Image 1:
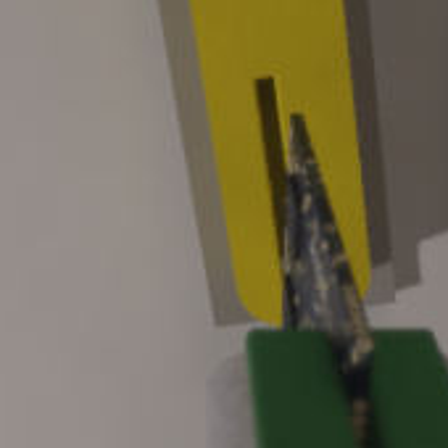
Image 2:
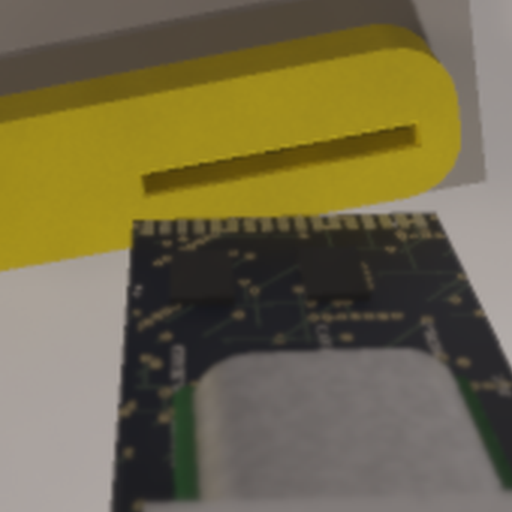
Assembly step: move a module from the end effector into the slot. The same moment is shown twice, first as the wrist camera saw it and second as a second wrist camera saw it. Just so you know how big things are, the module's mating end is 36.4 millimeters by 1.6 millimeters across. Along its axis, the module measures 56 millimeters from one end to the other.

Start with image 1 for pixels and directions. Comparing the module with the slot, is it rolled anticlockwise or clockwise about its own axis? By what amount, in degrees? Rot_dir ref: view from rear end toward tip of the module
Clockwise, 9°

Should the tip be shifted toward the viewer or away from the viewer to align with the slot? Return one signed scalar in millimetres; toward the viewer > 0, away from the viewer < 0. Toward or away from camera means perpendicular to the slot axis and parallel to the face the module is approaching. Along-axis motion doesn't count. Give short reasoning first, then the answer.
Image 1: tip at (290, 237), slot at (280, 192)
Image 2: tip at (283, 221), slot at (278, 160)
Let g be the gap along the axis, d the offset away from image 1's camera, and s the offset to the right in image 1
s ≈ 0.0 mm
In image 1 it looks 6.4 mm out along the axis: 0.42 g + 0.91 d = 6.4
In image 2 it looks -1.2 mm across the axis (right is positive): 1.0 d - 0.01 s = -1.2
Solving: g = 17.8 mm, d = -1.2 mm
Final answer: -1.2

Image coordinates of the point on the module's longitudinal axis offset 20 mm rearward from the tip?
(305, 311)

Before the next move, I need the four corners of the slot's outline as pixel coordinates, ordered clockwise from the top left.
(255, 80), (274, 77), (303, 294), (286, 297)

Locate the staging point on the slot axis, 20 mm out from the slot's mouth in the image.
(293, 251)

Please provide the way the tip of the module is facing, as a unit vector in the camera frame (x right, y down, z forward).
[0.01, -0.36, 0.93]

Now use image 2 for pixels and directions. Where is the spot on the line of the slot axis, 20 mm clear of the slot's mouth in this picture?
(295, 226)

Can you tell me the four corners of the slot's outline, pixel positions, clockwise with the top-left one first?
(140, 175), (416, 124), (418, 144), (144, 194)

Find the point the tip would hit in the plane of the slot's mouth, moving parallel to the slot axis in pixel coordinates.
(269, 162)

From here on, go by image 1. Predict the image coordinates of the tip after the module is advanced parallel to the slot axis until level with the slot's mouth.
(278, 185)
